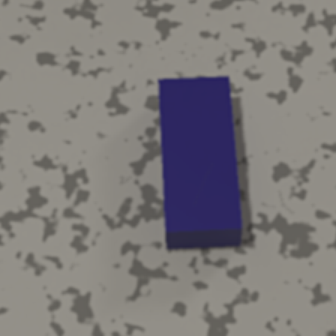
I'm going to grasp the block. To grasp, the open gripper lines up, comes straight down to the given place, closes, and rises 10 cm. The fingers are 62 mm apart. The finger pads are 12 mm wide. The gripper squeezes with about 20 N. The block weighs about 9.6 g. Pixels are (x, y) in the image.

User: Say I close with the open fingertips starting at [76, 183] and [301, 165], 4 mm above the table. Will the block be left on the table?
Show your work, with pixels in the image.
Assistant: Way in: clear.
The fingers overlap it by 7 mm from their tips.
Width at the pads: 20 mm
Once gripped, the pads press on it head-on.
Weight: about 9.6 g
Center of mass: [198, 160], 3 mm horizontally from the middle of where it's gripped
The pads can hold that.
Answer: No
